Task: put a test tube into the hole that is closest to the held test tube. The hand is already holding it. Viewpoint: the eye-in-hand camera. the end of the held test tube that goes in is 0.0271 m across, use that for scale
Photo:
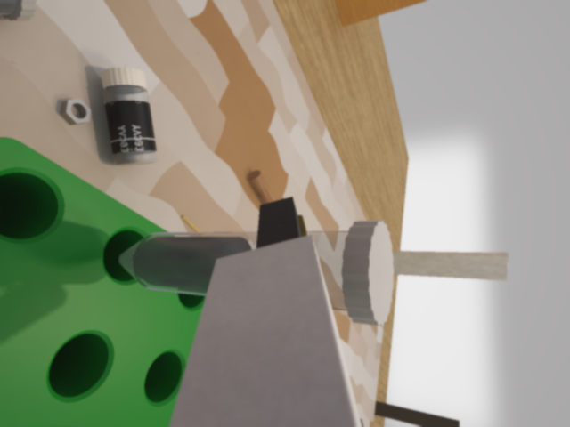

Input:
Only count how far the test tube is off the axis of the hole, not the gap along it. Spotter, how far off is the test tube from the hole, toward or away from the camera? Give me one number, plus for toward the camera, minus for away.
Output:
+10.6 mm
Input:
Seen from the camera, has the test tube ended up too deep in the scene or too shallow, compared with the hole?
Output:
Too shallow
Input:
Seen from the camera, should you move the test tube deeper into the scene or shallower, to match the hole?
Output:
Deeper
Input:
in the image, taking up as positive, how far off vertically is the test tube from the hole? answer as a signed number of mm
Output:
-2.1 mm
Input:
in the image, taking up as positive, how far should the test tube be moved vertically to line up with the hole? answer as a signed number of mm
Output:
+2.1 mm
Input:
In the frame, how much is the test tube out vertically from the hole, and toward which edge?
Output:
2.1 mm, toward the bottom edge
